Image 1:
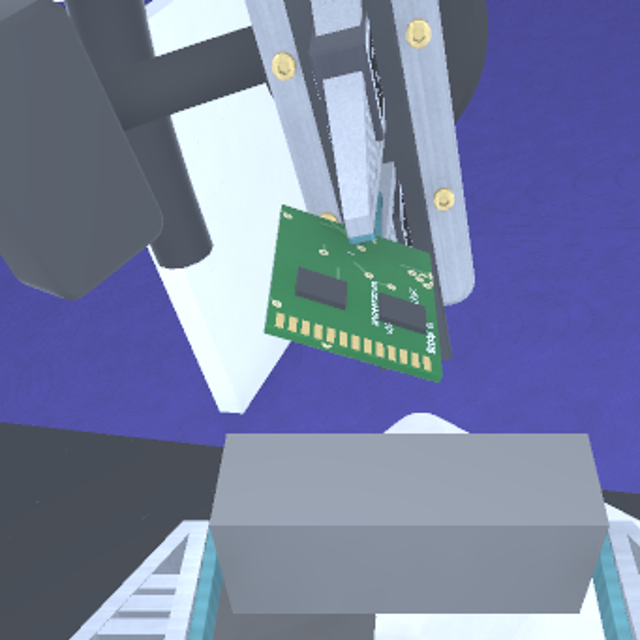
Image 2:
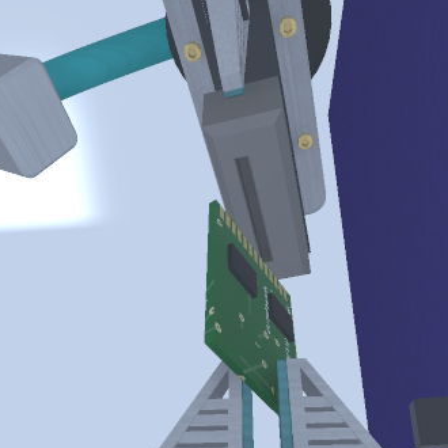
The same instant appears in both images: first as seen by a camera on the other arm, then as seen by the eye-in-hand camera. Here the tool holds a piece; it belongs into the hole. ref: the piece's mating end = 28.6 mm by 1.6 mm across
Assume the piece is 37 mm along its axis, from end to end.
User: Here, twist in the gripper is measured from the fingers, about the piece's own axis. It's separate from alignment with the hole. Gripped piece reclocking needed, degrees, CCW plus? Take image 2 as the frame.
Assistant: -31.8°
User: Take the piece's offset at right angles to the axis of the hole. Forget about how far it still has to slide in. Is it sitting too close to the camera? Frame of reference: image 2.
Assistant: Yes
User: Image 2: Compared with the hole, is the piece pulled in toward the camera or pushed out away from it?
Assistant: Pulled in
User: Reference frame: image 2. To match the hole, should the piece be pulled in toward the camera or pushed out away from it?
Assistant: Pushed out
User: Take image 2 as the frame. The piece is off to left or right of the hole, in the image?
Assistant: Left
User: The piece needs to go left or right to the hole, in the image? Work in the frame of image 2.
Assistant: Right
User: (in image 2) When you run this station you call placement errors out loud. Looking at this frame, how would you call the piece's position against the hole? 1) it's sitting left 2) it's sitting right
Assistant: 1
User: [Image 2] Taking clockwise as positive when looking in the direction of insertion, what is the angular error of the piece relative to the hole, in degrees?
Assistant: -19.8°
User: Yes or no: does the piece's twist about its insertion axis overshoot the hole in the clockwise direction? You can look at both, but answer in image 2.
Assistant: No
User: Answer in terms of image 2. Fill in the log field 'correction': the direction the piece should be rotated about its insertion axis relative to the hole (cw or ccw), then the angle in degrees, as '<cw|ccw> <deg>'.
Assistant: cw 19.8
